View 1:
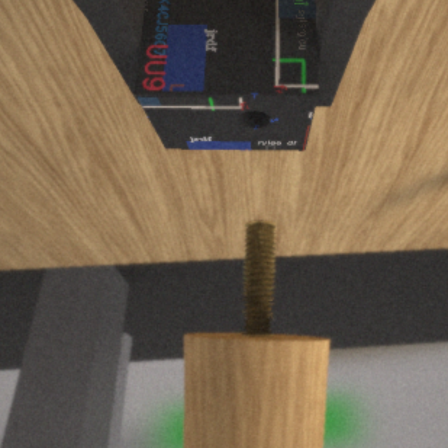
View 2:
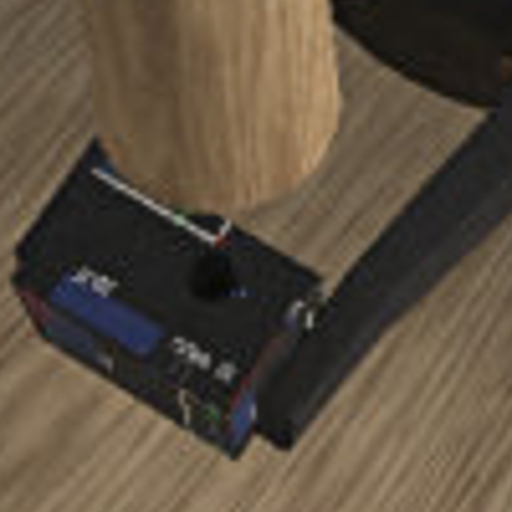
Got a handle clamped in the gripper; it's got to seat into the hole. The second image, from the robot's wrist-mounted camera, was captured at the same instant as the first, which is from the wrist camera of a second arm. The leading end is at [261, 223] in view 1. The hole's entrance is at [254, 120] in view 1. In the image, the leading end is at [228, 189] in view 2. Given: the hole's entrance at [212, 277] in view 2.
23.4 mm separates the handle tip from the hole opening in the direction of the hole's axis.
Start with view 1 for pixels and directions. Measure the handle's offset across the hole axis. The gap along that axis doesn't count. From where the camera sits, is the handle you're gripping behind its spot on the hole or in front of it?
In front
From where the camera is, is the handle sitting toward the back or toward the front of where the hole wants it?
front
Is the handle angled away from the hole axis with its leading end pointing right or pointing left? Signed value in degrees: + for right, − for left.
1.1
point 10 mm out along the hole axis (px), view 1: [253, 163]
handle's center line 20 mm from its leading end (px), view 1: [257, 335]
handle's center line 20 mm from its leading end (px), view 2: [217, 102]
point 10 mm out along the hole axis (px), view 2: [208, 247]
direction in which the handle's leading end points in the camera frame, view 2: [0.04, 0.39, 0.92]
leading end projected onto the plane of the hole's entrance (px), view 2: [235, 267]
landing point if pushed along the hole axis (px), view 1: [262, 112]
